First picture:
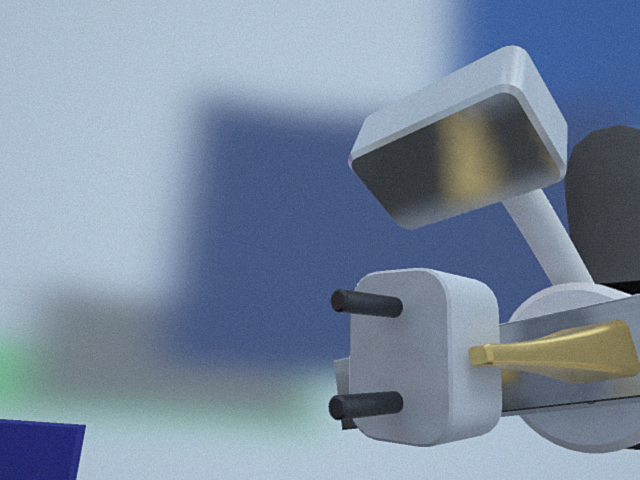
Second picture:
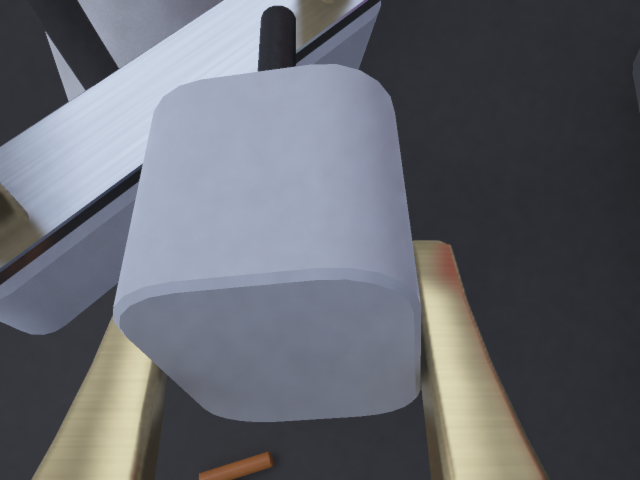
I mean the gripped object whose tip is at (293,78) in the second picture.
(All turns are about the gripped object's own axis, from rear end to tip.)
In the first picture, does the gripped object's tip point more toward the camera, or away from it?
Toward

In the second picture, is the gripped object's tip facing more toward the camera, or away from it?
Away

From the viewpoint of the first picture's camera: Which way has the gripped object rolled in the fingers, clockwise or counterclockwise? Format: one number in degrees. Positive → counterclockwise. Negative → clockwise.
-11

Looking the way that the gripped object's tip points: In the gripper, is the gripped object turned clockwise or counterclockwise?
Counterclockwise
